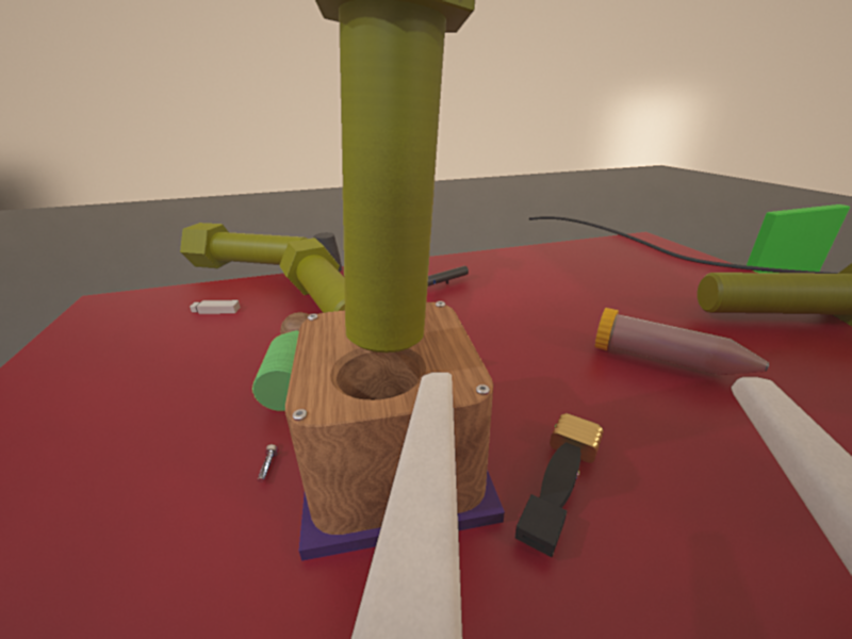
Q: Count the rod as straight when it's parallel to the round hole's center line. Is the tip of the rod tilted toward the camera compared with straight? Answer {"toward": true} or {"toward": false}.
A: {"toward": true}

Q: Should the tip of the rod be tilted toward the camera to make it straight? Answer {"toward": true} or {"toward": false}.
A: {"toward": false}

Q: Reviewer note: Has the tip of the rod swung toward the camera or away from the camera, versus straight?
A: The tip has swung 3.2° toward the camera.

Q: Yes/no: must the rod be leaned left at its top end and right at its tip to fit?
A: yes

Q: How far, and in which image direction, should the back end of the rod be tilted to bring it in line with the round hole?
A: 5.4° to the left

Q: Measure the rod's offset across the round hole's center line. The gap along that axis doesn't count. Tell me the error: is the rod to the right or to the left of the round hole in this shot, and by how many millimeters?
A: To the right, 3.4 millimeters

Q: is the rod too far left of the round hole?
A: no

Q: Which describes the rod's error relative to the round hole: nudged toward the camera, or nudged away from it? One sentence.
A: It's nudged away from the camera.

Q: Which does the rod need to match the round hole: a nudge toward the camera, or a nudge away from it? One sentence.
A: It needs a nudge toward the camera.
